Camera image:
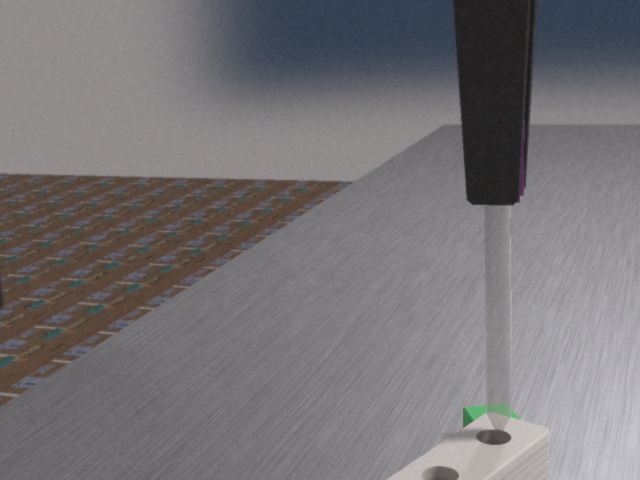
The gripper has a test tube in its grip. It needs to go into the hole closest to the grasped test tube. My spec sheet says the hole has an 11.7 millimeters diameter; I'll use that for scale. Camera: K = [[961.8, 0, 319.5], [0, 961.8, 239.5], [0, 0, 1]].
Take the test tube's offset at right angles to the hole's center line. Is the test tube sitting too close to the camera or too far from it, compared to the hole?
Too far

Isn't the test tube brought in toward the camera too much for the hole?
No

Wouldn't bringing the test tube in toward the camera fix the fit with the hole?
Yes

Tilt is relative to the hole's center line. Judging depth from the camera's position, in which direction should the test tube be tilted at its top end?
Away from the camera's position

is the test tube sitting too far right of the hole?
yes

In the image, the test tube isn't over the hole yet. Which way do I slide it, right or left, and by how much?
Left, 1.8 mm

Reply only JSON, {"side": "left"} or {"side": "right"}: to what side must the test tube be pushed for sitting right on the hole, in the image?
{"side": "left"}
